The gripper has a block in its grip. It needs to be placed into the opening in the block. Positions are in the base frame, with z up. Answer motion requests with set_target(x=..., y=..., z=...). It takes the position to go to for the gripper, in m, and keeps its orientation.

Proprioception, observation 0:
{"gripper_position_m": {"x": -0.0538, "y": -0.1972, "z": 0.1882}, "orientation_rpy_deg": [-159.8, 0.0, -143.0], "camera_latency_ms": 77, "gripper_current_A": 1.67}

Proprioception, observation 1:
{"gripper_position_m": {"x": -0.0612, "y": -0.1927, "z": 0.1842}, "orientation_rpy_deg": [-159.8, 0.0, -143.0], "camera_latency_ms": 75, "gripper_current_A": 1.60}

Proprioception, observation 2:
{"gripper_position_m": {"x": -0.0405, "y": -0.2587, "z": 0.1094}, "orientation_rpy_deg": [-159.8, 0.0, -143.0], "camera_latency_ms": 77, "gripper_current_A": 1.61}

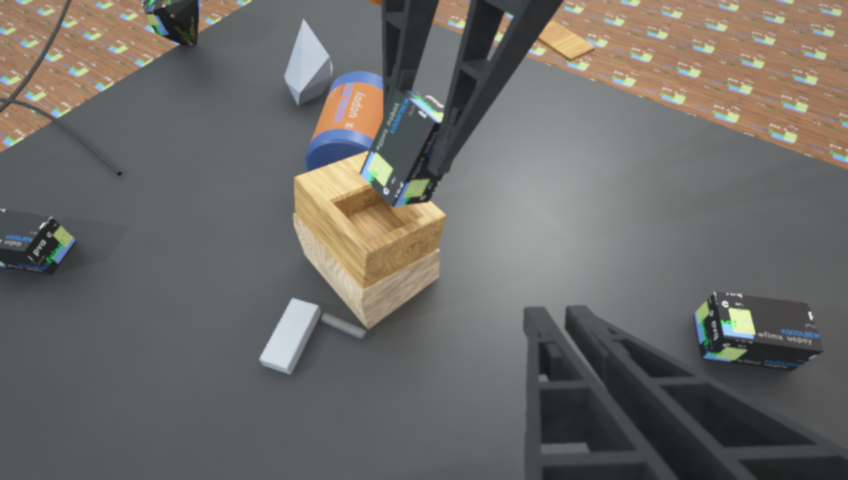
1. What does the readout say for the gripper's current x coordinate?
-0.0405
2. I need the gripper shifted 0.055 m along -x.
set_target(x=-0.0955, y=-0.2587, z=0.1094)
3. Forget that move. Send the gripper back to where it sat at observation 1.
set_target(x=-0.0612, y=-0.1927, z=0.1842)
